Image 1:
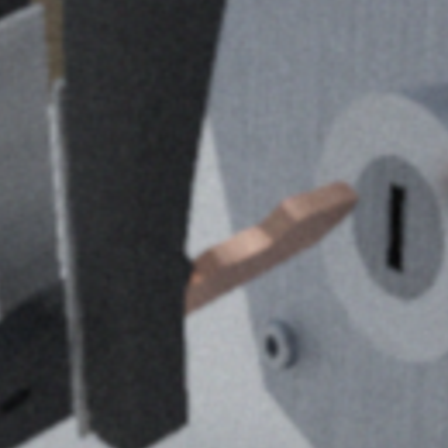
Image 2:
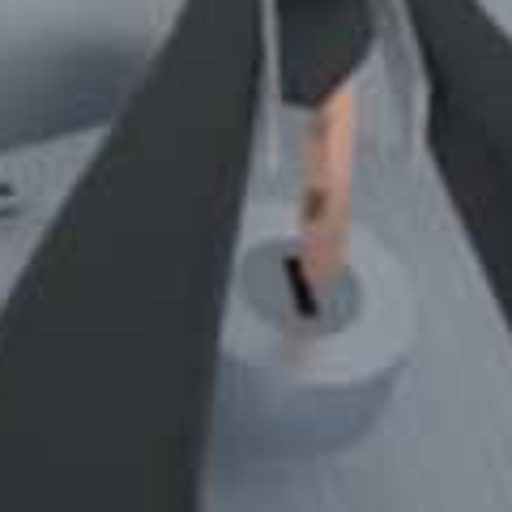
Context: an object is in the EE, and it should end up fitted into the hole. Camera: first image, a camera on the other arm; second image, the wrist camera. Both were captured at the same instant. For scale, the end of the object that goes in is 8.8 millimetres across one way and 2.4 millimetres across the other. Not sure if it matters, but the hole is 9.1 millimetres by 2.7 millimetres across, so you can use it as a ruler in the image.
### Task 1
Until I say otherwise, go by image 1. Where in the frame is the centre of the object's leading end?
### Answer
[347, 196]
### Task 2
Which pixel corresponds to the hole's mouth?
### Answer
[396, 228]
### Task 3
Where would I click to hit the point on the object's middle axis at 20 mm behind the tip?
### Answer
[196, 280]
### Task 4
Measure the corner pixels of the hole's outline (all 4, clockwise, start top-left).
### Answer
[389, 181], [406, 187], [403, 274], [386, 267]
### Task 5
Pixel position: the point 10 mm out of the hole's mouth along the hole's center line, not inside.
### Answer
[313, 244]
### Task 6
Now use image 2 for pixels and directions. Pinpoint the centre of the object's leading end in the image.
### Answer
[321, 277]
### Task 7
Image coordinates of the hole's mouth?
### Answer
[300, 286]
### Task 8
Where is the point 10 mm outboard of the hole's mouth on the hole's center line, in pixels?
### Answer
[320, 223]
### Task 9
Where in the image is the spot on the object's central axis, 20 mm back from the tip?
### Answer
[328, 114]
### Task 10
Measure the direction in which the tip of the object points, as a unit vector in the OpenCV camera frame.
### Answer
[0.00, 0.93, 0.37]
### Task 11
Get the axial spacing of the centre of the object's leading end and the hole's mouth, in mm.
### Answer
6.0
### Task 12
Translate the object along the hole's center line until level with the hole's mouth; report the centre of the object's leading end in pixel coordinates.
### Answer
[309, 315]
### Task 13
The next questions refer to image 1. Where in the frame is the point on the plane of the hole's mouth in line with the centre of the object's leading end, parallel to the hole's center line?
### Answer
[397, 187]
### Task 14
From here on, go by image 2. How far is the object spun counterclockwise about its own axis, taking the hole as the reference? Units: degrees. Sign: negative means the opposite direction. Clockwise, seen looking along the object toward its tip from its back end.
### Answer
-38.2
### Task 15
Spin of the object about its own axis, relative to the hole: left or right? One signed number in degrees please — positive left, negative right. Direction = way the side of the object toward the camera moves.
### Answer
38.2
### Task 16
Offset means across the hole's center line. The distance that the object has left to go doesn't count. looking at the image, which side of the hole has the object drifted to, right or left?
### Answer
right
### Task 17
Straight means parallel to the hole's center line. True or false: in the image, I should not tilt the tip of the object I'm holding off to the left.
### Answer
False
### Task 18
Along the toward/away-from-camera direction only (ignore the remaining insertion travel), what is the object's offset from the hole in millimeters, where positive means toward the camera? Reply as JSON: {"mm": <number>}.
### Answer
{"mm": 3.8}
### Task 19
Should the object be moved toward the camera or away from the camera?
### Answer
away from the camera
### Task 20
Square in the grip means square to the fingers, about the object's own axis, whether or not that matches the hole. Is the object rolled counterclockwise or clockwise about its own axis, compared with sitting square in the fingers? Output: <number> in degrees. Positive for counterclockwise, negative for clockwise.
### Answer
-25.7
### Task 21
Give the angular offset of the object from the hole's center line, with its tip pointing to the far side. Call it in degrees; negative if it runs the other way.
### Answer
-7.8
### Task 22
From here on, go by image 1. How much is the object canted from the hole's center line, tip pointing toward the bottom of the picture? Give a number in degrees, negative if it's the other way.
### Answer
-15.1
